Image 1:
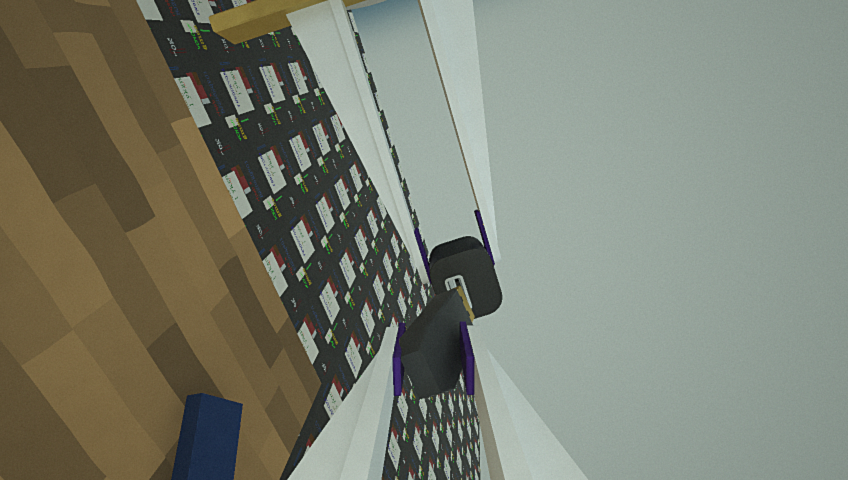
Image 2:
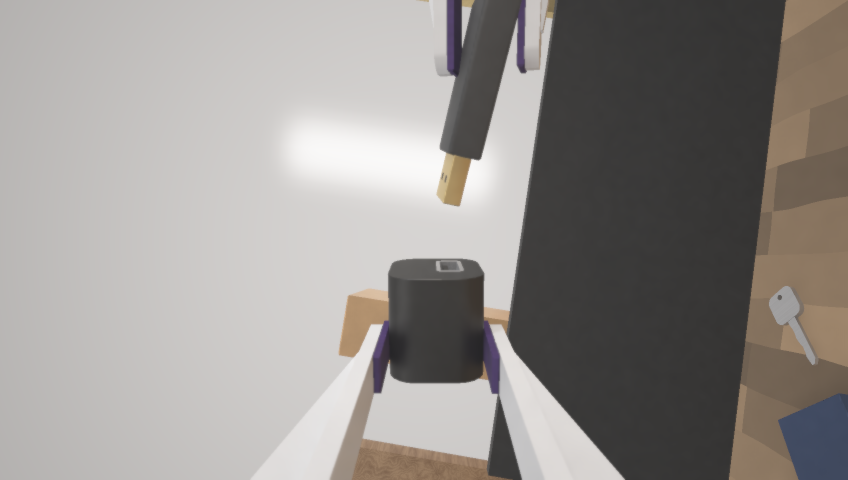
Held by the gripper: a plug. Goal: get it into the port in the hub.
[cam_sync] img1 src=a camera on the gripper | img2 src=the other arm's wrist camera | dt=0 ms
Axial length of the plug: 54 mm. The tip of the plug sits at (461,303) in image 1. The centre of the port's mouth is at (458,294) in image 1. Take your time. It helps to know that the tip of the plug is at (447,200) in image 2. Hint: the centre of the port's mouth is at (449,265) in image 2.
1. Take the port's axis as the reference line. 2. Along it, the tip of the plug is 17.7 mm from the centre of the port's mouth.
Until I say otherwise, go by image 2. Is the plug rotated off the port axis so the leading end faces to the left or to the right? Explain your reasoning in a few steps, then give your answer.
Leading end at (447,200)
30 mm back along its center line: (476,81)
If it were straight, that would be at (447,80)
The difference has a component of 29.0 px to the right
At about 4.08 px/mm, that's 29.0 / 4.08 = 7.1 mm
Its back end leans asin(7.1 / 30) = 14° that way, so its leading end points to the left
=> Left

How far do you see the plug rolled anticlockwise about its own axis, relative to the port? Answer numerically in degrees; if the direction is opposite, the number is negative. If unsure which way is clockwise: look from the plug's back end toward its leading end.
8

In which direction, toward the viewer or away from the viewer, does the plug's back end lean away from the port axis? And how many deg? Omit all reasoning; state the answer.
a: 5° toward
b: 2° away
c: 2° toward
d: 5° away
a

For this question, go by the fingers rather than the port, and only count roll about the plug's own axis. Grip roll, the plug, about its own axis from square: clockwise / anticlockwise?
Anticlockwise

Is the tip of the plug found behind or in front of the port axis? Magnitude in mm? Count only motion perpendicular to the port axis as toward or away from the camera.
In front, 2.5 mm

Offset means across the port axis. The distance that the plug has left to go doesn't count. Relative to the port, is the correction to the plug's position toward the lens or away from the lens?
Away from the lens
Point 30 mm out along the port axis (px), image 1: (465,324)
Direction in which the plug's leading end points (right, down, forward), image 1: [0.26, -0.16, 0.95]
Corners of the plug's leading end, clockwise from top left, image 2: (435,195), (451,198), (460,207), (442,203)
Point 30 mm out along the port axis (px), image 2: (449,152)
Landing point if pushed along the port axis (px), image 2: (447,267)
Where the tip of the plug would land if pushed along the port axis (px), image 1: (458,288)
